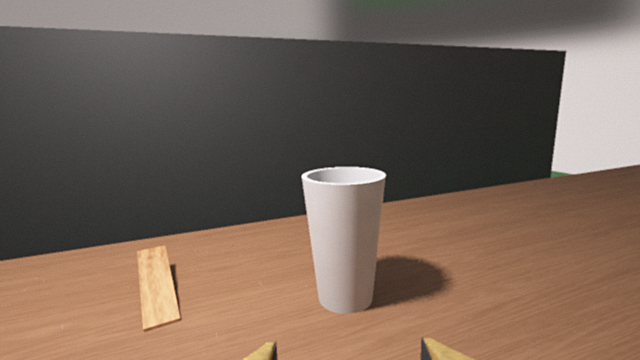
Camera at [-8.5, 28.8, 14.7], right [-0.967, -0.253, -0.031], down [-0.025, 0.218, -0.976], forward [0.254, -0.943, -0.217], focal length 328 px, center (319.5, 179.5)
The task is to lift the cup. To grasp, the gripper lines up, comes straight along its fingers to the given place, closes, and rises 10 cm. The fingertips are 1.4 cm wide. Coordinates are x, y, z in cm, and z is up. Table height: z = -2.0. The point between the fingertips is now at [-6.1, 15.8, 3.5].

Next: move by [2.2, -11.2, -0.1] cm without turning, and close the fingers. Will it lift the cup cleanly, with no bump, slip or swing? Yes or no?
No

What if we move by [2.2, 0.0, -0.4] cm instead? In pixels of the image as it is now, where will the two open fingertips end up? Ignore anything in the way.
[236, 355] and [373, 351]

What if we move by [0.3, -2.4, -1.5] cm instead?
[290, 344] and [412, 341]

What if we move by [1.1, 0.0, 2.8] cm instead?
[251, 298] and [398, 294]

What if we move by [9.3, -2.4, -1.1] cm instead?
[152, 317] and [260, 314]
